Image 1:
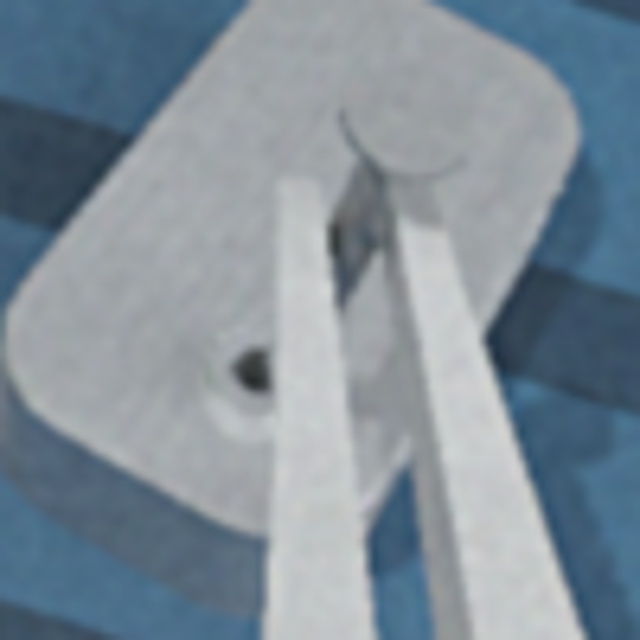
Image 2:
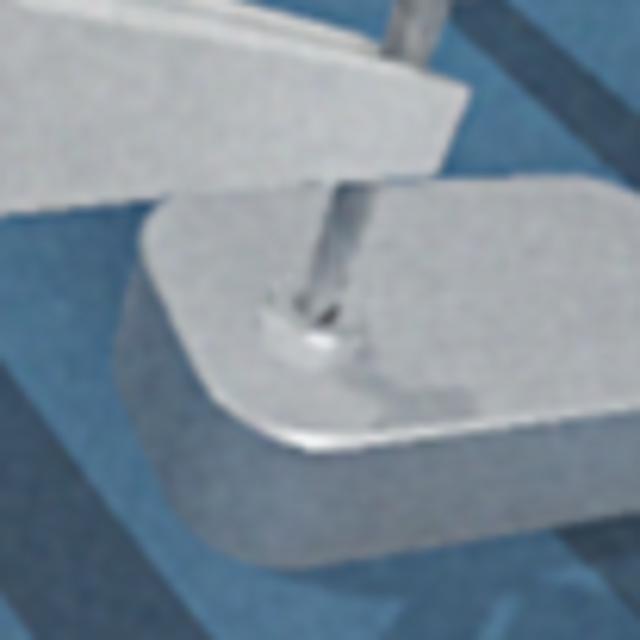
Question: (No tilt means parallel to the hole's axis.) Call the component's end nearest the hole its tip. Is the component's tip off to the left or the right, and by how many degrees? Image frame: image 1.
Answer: The left, 4°
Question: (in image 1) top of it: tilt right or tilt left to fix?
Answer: left
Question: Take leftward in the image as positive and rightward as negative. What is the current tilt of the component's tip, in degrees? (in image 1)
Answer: 4°
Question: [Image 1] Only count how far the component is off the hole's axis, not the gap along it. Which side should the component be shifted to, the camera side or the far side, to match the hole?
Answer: The far side, 2 mm.
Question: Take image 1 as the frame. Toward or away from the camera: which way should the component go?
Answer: Away from the camera
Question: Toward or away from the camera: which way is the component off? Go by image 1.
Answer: Toward the camera
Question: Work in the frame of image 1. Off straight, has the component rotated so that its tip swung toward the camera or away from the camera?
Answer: Away from the camera
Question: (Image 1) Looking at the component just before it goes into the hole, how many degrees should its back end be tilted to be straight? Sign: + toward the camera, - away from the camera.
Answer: -4°
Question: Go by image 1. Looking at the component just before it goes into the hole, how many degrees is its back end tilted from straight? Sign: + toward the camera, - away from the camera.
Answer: +4°
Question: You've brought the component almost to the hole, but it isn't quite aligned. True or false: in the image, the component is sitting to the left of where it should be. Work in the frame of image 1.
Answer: False
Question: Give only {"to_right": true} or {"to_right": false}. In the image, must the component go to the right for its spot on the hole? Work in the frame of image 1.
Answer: {"to_right": false}
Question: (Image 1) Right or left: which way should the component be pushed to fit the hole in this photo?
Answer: It should be pushed to the left.
